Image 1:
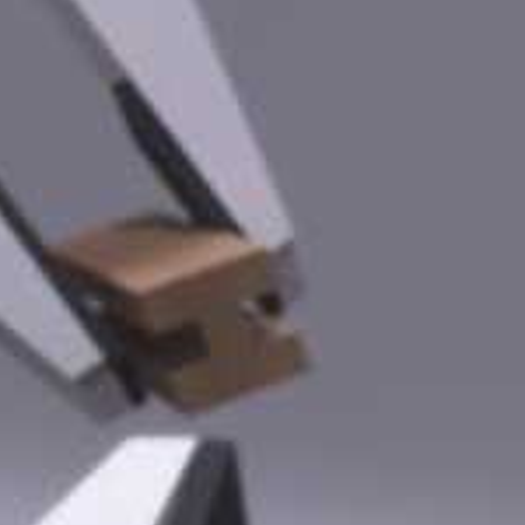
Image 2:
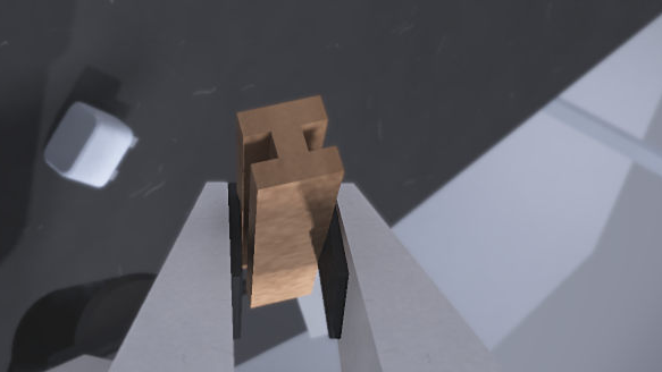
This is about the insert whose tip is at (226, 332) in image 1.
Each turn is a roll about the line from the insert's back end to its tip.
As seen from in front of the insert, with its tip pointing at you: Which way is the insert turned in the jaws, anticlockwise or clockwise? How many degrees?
13° clockwise
